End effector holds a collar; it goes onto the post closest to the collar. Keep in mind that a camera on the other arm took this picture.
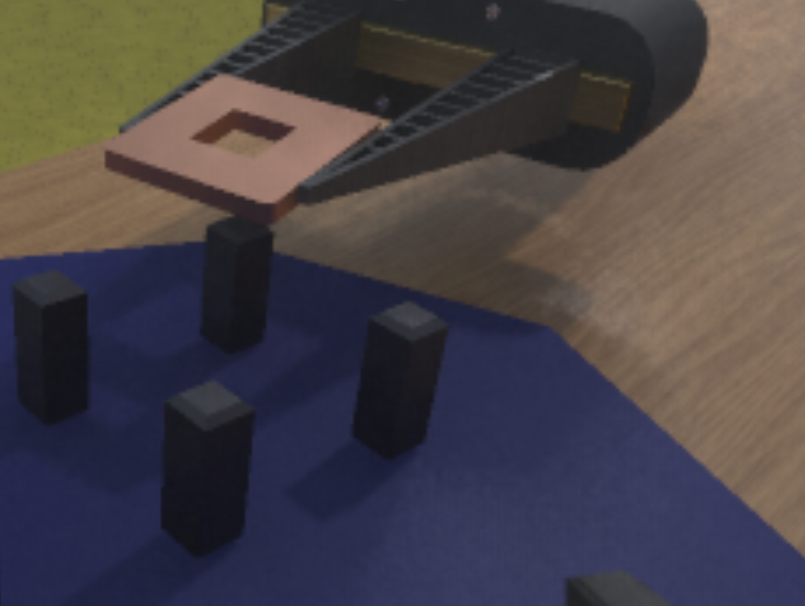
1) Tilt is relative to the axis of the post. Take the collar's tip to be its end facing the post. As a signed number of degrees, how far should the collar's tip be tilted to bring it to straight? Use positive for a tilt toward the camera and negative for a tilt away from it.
+7°

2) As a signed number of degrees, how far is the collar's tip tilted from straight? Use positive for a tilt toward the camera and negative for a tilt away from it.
-7°

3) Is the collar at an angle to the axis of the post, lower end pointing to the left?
No

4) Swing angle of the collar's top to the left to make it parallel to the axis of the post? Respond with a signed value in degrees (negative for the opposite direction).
-4

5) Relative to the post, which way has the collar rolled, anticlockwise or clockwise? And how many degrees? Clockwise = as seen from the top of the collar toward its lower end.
14 degrees anticlockwise

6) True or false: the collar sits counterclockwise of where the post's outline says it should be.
True.

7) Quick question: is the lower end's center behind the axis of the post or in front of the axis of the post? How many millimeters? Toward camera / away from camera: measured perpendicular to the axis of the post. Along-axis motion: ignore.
Hard to tell from this view: somewhere between 7.0 mm in front and 3.0 mm behind. A closer look or another angle would help.

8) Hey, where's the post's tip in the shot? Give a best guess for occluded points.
(240, 222)

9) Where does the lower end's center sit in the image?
(243, 154)

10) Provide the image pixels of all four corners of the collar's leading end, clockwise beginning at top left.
(101, 168), (221, 93), (383, 140), (270, 228)

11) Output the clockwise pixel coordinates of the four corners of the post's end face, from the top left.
(216, 220), (242, 212), (264, 224), (238, 233)

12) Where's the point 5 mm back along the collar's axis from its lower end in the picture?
(243, 137)

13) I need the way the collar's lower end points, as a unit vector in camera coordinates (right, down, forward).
[0.04, 0.75, 0.66]

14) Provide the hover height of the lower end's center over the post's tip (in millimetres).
19.4

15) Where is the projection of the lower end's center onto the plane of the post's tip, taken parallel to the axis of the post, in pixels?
(238, 220)

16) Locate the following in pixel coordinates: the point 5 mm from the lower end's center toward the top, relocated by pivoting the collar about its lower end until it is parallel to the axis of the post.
(244, 136)

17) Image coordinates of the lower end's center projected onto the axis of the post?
(245, 155)
